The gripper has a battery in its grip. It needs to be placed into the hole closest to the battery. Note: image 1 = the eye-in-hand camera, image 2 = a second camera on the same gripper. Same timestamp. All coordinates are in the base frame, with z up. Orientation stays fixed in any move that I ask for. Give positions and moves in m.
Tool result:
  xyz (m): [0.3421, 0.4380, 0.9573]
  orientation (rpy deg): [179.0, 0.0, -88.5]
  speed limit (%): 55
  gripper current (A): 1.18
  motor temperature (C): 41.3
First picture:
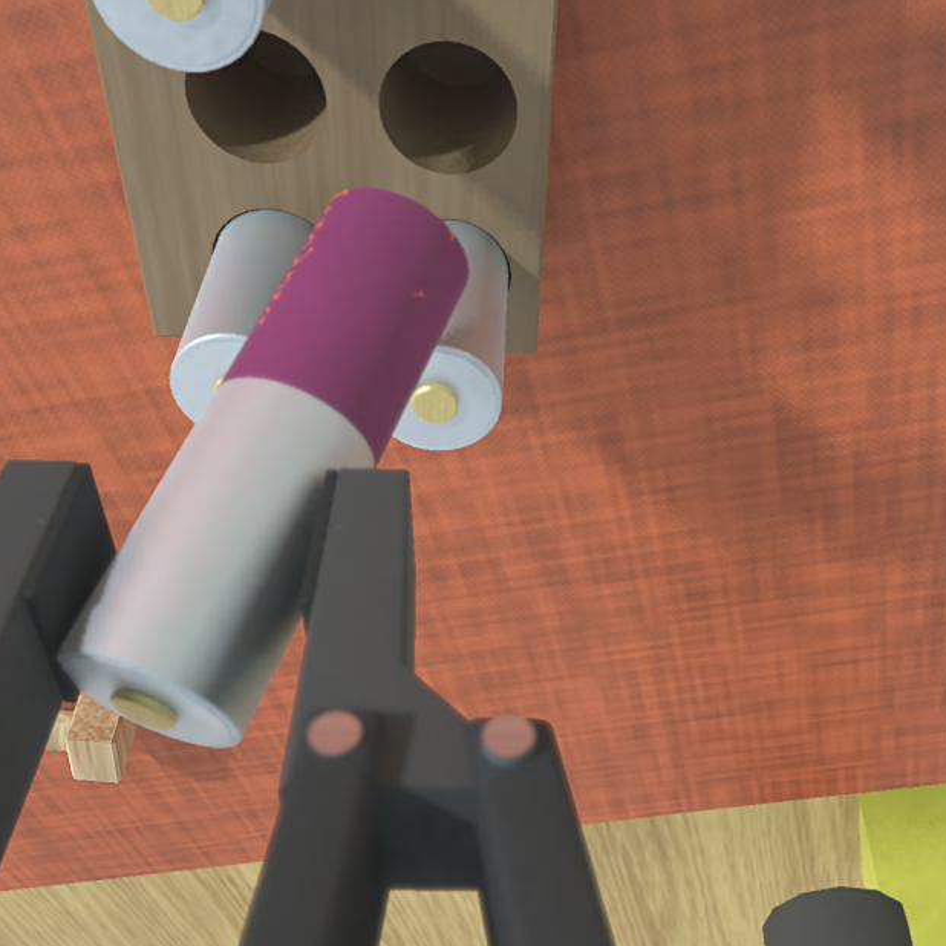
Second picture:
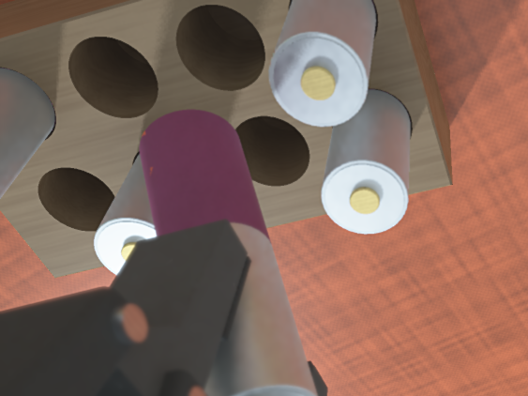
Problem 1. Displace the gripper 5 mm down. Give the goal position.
[0.3421, 0.4380, 0.9523]

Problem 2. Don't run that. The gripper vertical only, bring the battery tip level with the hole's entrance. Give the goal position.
[0.3421, 0.4380, 0.9151]

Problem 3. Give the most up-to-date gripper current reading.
1.18 A
